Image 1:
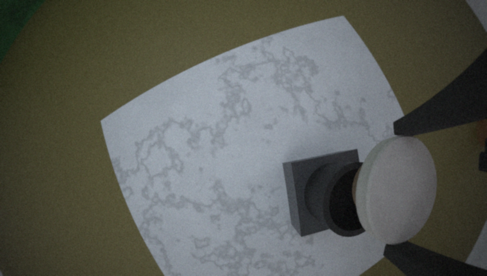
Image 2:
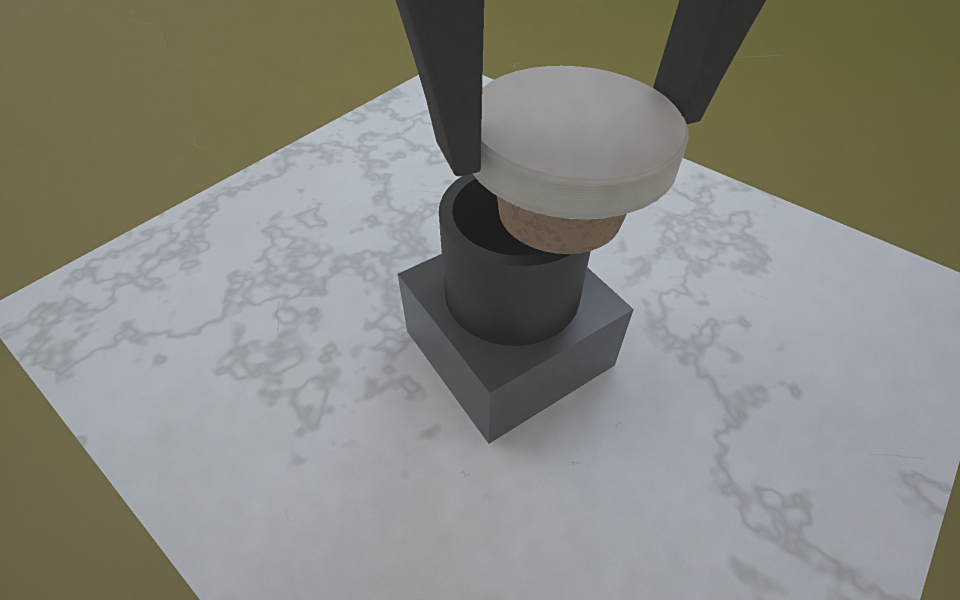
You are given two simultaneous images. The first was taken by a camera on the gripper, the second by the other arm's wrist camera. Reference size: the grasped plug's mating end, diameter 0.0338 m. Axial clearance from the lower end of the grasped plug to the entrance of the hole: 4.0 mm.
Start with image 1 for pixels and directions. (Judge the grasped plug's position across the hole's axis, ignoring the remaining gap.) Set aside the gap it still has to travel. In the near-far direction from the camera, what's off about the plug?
It's too far from the camera.
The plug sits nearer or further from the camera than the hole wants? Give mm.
Further, 7 mm.
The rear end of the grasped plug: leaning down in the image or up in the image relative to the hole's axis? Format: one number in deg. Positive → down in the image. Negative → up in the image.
-1.3
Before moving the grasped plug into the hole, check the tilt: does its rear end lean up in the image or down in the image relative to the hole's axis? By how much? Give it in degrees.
1.3° up
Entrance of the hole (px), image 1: [356, 200]
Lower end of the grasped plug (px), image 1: [375, 187]
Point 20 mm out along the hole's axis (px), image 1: [379, 207]
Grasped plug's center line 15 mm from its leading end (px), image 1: [393, 189]
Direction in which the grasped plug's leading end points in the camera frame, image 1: [0.03, 0.15, 0.99]
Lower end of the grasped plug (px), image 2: [559, 212]
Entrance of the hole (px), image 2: [517, 209]
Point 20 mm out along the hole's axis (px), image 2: [522, 142]
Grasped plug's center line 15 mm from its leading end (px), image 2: [568, 160]
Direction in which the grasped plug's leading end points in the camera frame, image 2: [-0.02, 0.67, 0.74]
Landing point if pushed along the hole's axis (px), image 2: [558, 224]
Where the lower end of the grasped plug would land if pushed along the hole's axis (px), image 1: [370, 186]
